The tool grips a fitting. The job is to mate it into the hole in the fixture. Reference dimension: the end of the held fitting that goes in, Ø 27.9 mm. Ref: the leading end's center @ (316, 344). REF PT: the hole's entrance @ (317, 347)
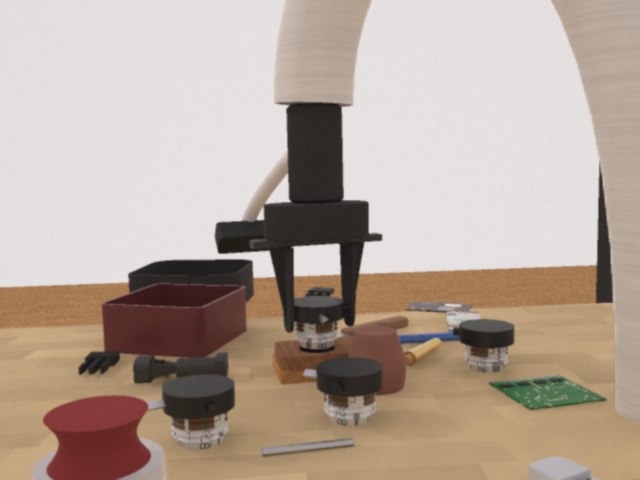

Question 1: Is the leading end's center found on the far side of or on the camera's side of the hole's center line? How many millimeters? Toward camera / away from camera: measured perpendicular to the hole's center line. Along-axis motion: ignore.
Unclear from this view: probably between 2 mm to the camera's side and 11 mm to the far side. I'd look again from closer, or from another side.
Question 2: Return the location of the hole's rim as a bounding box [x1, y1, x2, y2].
[299, 343, 334, 352]
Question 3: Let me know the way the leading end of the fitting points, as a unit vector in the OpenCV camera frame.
[0.02, 0.99, 0.12]
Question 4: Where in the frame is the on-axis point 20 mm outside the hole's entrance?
(316, 323)
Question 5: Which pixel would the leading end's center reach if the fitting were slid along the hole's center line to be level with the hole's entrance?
(316, 347)
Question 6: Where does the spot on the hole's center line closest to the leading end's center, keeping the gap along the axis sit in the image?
(317, 344)
